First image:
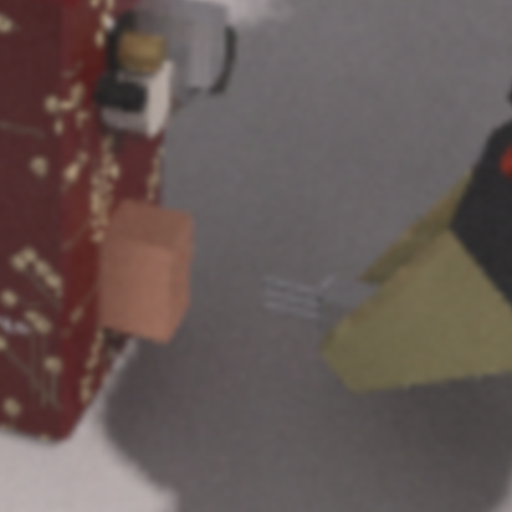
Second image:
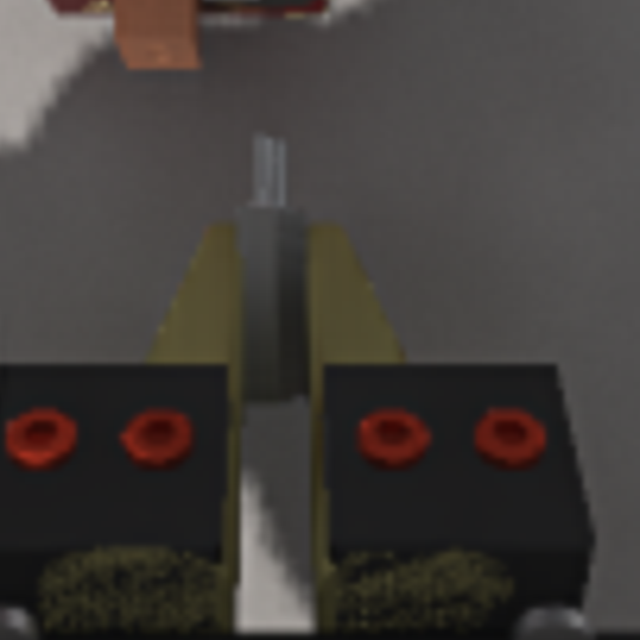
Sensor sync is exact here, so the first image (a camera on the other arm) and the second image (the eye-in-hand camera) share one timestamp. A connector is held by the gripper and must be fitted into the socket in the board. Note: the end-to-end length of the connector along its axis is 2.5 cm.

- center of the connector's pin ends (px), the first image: (265, 293)
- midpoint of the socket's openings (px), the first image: (179, 279)
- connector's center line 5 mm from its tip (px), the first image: (309, 304)
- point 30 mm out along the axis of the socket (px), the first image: (459, 347)
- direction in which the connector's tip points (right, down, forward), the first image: [-0.95, -0.26, 0.19]
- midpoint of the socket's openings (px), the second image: (158, 53)
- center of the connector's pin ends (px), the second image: (271, 138)
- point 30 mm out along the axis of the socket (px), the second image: (153, 388)
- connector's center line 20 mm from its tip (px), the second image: (278, 352)
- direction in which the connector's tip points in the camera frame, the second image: [-0.03, -0.99, 0.16]
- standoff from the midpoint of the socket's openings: 7 mm
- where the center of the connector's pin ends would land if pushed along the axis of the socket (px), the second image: (271, 71)
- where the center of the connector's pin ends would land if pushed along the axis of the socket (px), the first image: (208, 279)

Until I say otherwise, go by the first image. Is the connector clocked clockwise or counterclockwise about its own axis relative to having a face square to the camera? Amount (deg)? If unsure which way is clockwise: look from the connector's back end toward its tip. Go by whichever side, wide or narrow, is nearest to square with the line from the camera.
Can't tell exactly from this view: probably between 43.0° clockwise and 2.0° counterclockwise. A closer look or another angle would help.

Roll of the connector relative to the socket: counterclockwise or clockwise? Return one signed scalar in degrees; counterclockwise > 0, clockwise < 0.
22.4

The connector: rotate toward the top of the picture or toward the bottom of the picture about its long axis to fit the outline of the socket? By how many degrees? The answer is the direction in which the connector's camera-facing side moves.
up, 22.4°

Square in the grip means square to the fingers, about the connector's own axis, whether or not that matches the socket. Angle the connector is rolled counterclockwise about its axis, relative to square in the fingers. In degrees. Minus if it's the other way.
22.4

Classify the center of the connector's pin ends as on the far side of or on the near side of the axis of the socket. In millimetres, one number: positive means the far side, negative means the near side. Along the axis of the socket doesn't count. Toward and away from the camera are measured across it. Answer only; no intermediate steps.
12
